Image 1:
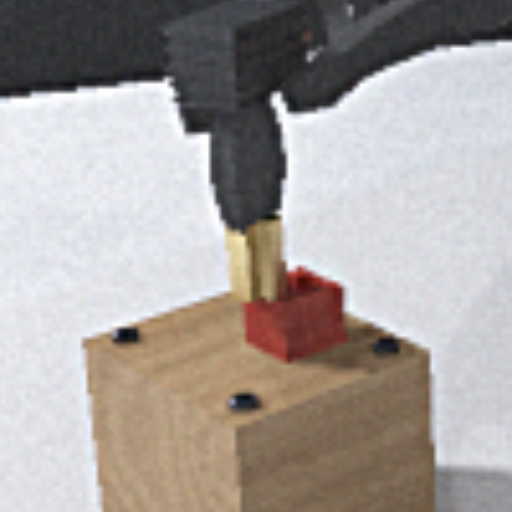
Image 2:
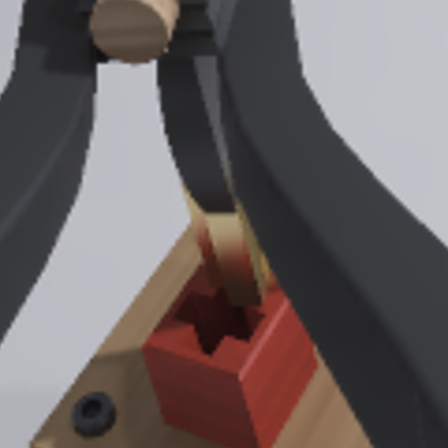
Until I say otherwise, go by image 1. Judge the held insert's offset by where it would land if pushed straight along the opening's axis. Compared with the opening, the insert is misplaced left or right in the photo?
Left

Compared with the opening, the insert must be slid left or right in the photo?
Right

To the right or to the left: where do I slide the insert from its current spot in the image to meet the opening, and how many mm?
To the right, 5.8 mm

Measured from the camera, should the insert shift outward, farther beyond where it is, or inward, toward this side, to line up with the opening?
Outward

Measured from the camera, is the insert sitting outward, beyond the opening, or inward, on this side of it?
Inward

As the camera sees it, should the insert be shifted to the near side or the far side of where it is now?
the far side

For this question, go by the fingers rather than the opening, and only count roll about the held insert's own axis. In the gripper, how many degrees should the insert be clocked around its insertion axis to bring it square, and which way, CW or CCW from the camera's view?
13° CCW

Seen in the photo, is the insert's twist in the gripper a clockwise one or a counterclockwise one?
It's a clockwise twist.

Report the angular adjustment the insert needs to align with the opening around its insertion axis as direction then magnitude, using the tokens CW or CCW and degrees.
CW 20

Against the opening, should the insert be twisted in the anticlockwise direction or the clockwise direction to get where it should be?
clockwise

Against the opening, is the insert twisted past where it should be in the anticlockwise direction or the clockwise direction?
anticlockwise
